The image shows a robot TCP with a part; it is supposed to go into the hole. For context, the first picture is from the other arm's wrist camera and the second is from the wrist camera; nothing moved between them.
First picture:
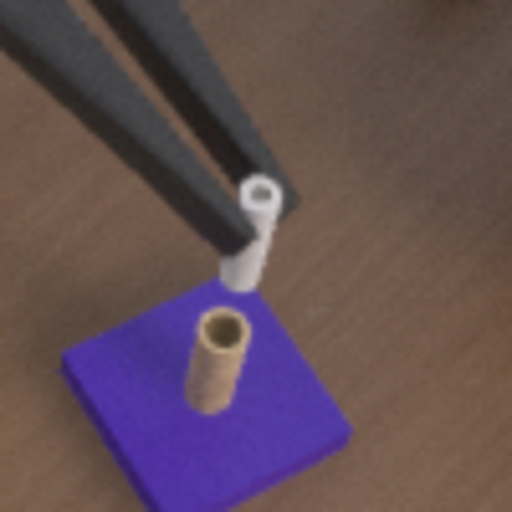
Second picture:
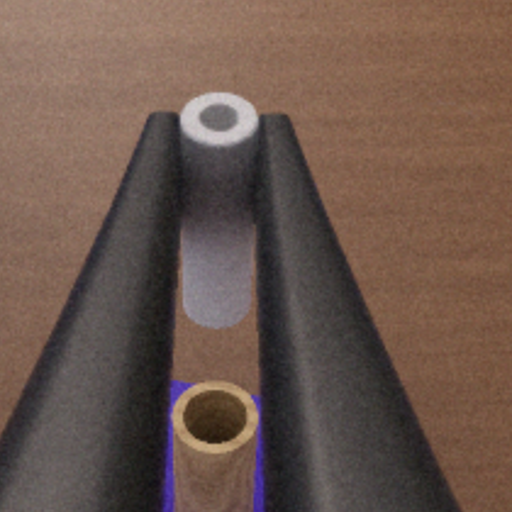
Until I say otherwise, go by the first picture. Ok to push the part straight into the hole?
Yes. It's lined up and straight, so slide it straight in.
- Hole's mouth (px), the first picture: (224, 330)
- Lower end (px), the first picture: (239, 274)
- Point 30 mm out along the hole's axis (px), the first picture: (246, 247)
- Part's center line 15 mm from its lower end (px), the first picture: (251, 230)
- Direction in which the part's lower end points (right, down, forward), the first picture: [-0.02, 0.53, 0.85]
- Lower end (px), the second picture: (216, 301)
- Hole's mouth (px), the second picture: (215, 416)
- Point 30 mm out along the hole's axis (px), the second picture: (217, 242)
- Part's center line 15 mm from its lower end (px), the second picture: (218, 202)
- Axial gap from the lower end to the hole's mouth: 20.7 mm
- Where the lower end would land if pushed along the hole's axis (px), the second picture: (215, 416)
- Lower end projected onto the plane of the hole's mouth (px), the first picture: (224, 330)
